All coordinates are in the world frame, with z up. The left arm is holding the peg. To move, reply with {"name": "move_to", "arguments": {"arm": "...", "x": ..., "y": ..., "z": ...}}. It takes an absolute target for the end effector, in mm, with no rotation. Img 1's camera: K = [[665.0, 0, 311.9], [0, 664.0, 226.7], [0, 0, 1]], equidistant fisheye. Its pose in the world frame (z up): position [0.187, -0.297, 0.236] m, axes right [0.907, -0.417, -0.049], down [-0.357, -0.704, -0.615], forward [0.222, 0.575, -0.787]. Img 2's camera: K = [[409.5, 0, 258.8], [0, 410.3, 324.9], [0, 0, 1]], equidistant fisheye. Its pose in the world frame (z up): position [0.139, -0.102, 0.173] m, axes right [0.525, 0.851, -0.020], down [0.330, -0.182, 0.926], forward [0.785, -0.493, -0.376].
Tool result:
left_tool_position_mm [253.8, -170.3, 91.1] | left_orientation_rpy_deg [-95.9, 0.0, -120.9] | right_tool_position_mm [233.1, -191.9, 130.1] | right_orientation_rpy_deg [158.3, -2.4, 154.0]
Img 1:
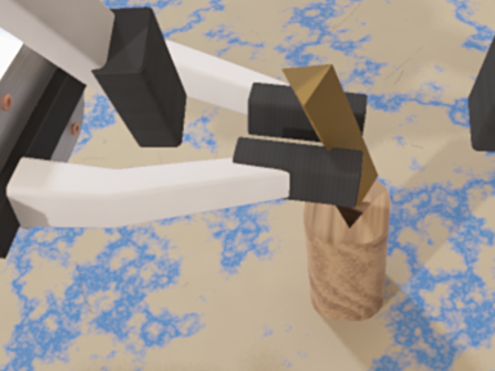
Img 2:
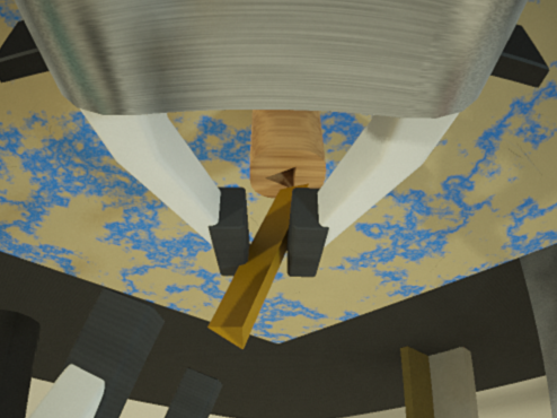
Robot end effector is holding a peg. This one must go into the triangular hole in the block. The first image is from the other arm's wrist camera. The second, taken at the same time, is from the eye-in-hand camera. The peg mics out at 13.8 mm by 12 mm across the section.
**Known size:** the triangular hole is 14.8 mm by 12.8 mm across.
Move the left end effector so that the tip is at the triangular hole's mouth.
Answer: {"name": "move_to", "arguments": {"arm": "left", "x": 249.0, "y": -173.8, "z": 84.6}}
